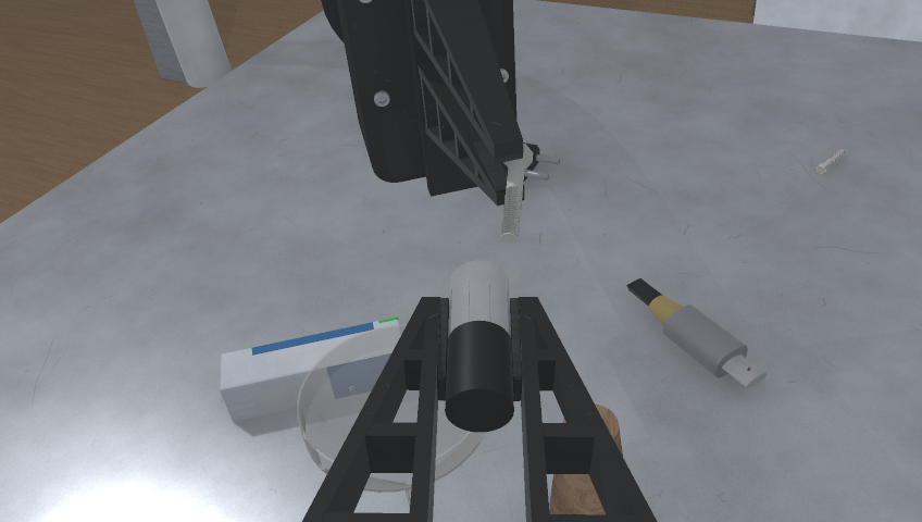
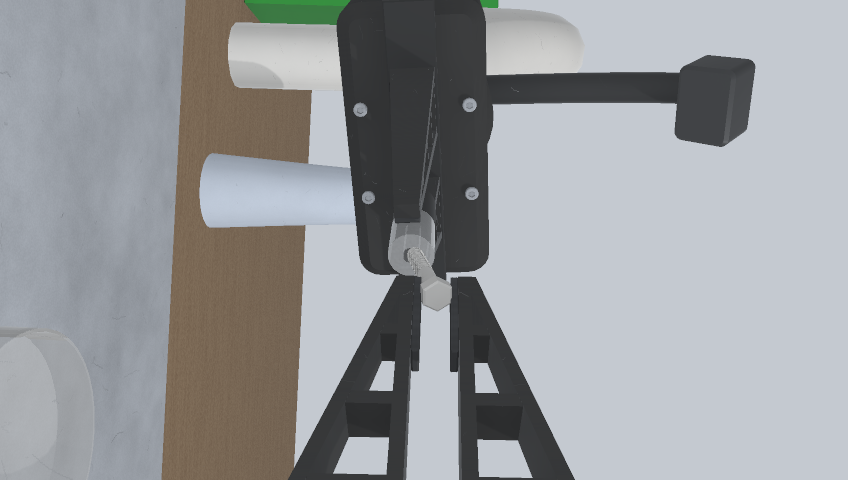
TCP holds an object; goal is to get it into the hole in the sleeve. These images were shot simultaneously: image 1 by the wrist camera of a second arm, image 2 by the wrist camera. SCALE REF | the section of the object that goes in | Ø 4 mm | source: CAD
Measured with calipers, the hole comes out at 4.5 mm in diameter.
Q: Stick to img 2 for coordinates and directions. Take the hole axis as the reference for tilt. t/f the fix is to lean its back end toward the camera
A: false
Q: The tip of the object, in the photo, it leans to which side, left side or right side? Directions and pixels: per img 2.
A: left
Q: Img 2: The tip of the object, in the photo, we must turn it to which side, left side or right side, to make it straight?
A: right
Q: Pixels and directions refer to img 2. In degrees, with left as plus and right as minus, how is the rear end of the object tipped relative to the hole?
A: -12°
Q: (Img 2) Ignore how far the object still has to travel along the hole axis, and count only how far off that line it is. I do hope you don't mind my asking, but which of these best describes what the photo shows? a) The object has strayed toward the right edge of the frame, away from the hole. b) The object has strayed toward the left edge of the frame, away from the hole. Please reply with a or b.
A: a
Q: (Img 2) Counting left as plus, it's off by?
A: -0.8 mm
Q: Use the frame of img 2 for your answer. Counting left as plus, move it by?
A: 0.8 mm
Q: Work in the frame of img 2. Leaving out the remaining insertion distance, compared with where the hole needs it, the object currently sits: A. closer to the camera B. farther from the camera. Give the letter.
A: A
